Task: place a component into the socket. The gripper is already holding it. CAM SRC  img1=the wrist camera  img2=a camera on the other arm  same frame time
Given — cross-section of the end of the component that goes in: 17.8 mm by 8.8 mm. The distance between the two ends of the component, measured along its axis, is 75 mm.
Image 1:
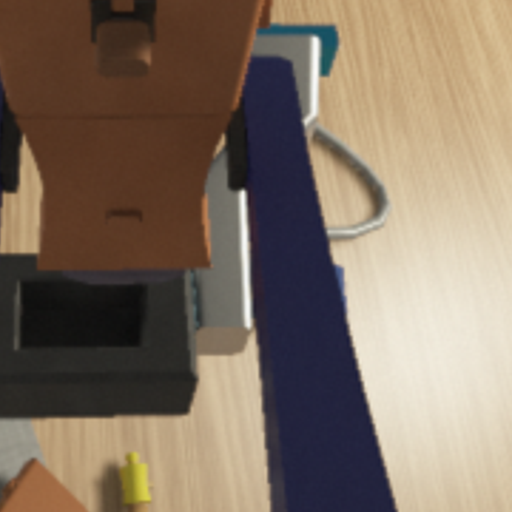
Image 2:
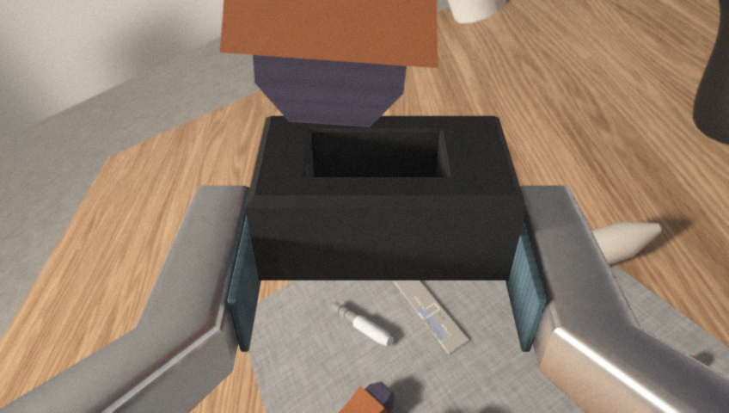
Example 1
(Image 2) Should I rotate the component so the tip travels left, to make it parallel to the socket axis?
No
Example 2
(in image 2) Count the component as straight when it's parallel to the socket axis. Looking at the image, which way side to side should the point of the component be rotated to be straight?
Right
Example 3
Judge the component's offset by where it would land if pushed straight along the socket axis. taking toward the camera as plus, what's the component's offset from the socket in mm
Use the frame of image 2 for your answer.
+3 mm
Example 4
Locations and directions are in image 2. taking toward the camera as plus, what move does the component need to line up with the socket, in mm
-3 mm
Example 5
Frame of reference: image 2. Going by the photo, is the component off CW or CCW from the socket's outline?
It's off 2° CW.
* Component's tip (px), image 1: (124, 267)
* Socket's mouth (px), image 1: (82, 312)
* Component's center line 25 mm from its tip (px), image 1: (123, 182)
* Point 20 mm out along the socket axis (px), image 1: (87, 252)
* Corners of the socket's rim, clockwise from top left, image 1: (19, 280), (144, 279), (147, 345), (17, 347)
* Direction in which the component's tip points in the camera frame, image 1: [-0.01, 0.65, 0.76]
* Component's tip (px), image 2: (330, 113)
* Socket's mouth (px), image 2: (375, 151)
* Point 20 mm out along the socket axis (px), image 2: (377, 21)
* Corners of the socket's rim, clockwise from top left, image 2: (310, 130), (440, 130), (447, 175), (305, 175)
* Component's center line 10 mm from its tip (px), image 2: (332, 43)
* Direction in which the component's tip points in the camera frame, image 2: [-0.06, 0.75, 0.66]
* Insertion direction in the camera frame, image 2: [0.00, 0.75, 0.67]
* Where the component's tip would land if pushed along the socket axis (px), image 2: (333, 164)
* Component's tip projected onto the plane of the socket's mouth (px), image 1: (120, 293)
